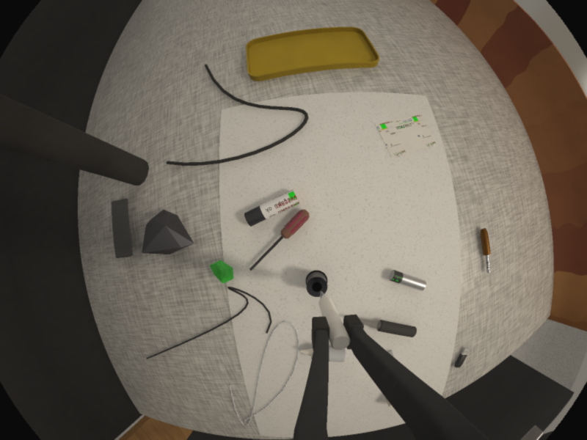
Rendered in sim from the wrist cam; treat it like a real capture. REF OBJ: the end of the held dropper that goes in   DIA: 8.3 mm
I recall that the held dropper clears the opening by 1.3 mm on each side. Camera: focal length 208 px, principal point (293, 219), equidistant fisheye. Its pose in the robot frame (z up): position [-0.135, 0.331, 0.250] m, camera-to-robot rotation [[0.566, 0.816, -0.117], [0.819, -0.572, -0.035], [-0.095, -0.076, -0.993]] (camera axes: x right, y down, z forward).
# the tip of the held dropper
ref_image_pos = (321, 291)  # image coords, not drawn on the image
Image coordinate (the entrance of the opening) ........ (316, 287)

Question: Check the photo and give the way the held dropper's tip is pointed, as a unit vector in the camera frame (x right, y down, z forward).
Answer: [0.00, 0.00, 1.00]

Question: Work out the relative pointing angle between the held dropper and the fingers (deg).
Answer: 0 degrees

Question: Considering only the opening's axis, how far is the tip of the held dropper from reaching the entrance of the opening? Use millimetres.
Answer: Can't tell exactly when looking along the axis: roughly 0 to 15 mm. A look from the side would settle it.

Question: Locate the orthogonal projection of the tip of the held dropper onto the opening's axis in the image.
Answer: (317, 289)

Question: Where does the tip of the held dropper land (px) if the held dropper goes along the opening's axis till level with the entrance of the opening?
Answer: (320, 289)

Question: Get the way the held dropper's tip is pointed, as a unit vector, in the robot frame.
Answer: [-0.12, -0.03, -0.99]

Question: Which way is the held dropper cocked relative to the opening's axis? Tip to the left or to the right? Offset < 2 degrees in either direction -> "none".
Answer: left

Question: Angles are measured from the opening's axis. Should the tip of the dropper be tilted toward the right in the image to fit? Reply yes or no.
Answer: yes

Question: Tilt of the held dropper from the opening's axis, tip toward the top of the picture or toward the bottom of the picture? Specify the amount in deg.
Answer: up, 4 degrees

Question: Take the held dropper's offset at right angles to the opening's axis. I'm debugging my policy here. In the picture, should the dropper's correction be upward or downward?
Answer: Upward

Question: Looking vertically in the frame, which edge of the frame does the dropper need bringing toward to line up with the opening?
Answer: The top edge

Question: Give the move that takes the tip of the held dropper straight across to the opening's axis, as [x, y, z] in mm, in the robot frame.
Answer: [-4.3, -2.0, 0.0]

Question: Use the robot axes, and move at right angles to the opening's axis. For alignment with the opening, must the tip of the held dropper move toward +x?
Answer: no
